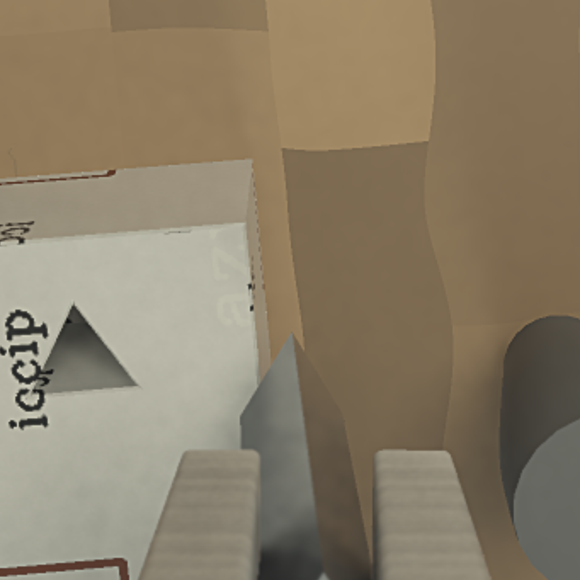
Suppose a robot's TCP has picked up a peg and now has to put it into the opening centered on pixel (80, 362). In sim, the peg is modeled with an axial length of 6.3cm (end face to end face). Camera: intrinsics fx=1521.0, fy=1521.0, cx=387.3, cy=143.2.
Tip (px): (291, 387)
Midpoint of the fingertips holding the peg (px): (315, 546)
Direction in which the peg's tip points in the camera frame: [-0.11, -0.24, 0.96]

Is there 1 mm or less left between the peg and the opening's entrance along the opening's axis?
No
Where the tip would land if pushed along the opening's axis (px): (291, 358)
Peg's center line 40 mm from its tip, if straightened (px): (290, 534)
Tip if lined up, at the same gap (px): (69, 392)

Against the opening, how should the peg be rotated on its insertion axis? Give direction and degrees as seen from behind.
Anticlockwise 5°

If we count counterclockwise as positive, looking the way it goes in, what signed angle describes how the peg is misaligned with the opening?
-5°

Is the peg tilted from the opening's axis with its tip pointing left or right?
Left

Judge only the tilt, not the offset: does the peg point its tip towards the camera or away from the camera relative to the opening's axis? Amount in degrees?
Away, 1 degree

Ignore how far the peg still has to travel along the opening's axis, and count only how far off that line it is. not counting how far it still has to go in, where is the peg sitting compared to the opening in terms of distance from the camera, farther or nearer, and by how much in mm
nearer, 6.0 mm
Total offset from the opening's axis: 29.7 mm
